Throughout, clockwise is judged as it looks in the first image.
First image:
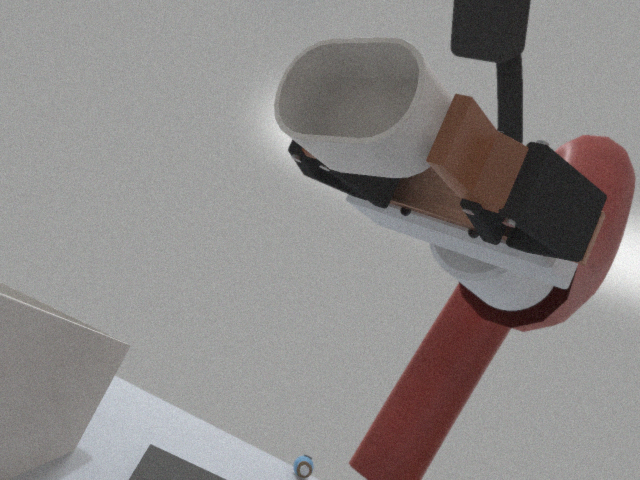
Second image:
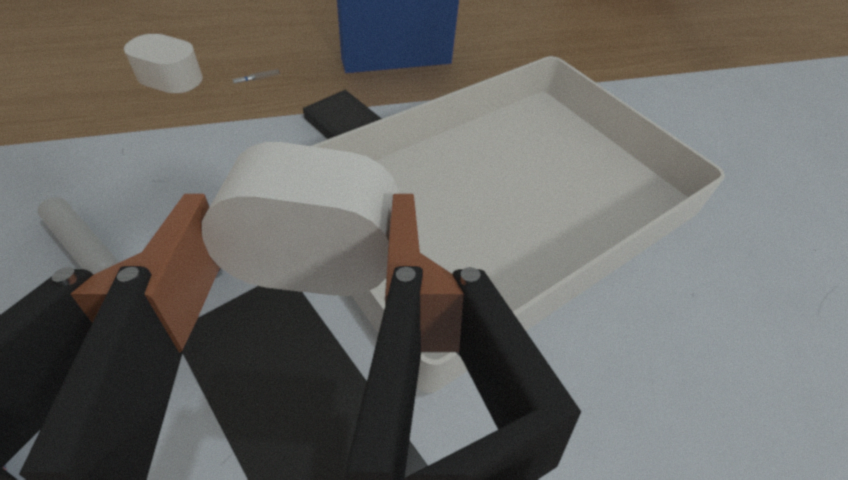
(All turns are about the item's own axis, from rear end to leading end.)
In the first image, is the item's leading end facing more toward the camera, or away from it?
toward
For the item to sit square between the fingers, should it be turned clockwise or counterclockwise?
clockwise
